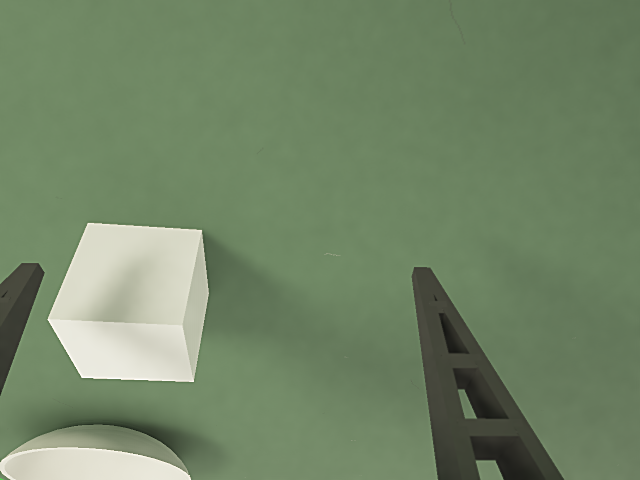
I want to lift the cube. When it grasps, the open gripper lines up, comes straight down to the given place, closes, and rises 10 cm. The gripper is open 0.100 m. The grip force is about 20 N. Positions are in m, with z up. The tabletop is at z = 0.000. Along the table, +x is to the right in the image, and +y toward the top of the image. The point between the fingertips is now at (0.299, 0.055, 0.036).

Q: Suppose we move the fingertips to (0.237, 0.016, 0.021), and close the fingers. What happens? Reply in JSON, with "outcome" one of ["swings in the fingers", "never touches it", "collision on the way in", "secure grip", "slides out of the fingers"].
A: {"outcome": "secure grip"}

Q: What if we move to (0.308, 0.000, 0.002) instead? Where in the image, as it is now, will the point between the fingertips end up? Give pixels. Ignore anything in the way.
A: (280, 287)

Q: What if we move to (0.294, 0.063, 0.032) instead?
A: (210, 242)

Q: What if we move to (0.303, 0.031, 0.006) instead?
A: (260, 244)

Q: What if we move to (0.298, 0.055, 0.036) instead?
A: (227, 269)

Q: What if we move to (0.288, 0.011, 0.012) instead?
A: (224, 292)

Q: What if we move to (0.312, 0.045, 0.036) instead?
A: (282, 291)

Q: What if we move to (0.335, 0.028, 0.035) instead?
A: (357, 320)
